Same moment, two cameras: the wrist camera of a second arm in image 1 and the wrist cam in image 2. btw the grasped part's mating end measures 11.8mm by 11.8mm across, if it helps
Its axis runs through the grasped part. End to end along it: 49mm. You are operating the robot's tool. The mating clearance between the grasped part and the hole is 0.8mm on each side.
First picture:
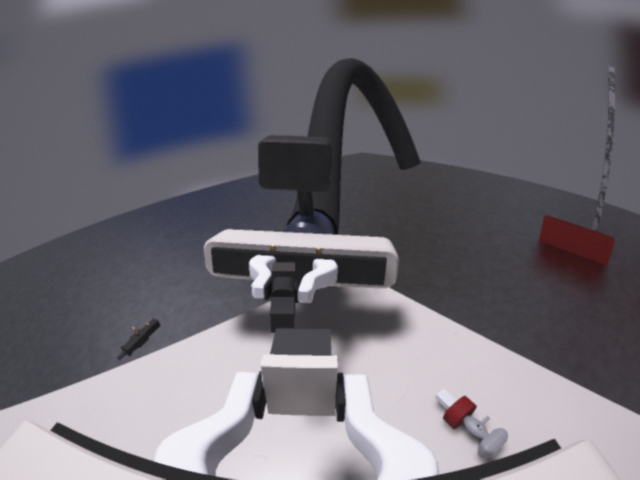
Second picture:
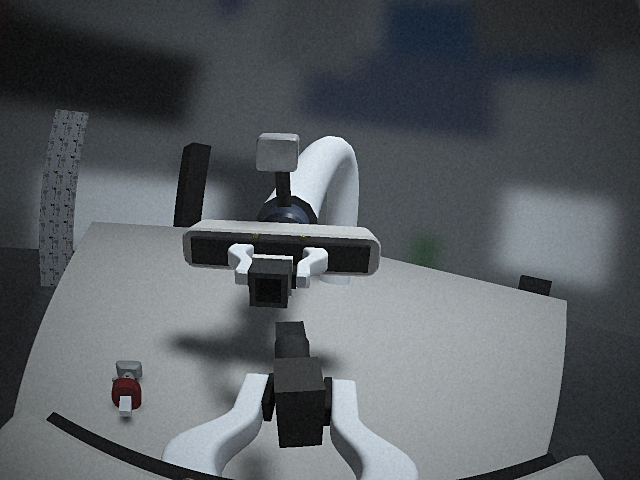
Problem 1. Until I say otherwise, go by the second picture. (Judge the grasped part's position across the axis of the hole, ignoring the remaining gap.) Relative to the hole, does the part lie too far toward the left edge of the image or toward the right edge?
It lies too far toward the right edge.

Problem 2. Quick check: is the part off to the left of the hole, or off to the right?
It's off to the right.

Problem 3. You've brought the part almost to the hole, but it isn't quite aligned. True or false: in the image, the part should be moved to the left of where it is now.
True

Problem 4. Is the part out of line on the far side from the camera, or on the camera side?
On the far side from the camera, 4 mm.

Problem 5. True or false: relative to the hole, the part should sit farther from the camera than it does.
False

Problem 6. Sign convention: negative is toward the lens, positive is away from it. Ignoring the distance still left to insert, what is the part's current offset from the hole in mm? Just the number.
4

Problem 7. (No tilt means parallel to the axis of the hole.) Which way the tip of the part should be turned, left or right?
It should be turned to the right.

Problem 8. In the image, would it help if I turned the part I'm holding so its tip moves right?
Yes
